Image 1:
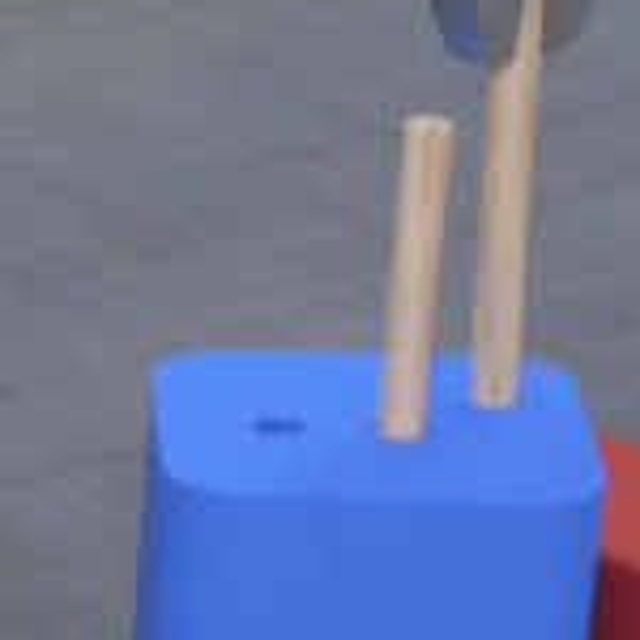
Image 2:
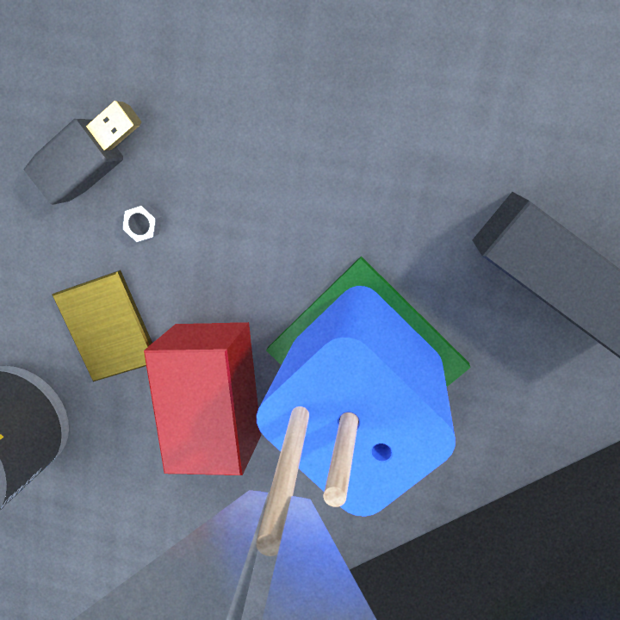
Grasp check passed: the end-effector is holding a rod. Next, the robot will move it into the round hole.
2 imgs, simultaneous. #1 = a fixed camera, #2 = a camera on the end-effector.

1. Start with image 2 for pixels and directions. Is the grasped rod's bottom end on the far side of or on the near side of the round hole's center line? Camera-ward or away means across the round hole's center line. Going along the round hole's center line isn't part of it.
Near side
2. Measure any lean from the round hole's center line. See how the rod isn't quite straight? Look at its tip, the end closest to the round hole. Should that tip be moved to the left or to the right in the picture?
Right
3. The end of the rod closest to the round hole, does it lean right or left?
It leans left.
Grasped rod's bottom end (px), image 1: (492, 397)
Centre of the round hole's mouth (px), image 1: (279, 424)
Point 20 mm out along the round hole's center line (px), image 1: (297, 217)
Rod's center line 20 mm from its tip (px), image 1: (505, 195)
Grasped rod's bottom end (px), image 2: (300, 414)
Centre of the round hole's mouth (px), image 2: (381, 453)
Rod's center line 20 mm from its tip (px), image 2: (289, 461)
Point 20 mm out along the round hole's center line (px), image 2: (378, 505)
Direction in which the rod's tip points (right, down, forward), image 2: [0.10, -0.30, 0.95]
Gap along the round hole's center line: 0.0003 m
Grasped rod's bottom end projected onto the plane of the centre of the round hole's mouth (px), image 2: (300, 414)
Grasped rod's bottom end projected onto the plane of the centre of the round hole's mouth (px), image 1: (492, 400)
